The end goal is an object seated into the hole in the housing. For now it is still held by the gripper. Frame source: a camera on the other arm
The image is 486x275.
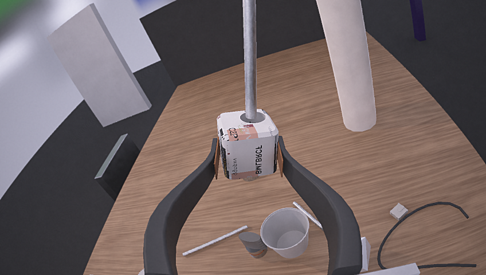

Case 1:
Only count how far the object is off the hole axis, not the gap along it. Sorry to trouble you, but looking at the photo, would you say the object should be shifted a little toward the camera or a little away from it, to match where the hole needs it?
away

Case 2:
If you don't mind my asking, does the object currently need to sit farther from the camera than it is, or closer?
farther

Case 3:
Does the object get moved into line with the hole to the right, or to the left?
right

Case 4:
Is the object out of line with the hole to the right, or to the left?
left

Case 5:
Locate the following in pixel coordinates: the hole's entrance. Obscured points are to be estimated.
(252, 117)

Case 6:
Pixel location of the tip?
(251, 116)

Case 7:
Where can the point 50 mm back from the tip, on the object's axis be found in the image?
(250, 39)

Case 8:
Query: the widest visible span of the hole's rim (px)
26 px

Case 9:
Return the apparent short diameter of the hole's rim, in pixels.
12 px

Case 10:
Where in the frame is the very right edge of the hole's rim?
(265, 117)

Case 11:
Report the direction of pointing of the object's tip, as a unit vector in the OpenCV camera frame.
[0.03, 0.85, 0.52]

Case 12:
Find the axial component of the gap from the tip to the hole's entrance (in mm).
1.6 mm

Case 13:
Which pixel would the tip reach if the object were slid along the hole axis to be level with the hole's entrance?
(251, 118)

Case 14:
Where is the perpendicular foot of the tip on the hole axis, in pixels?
(252, 114)
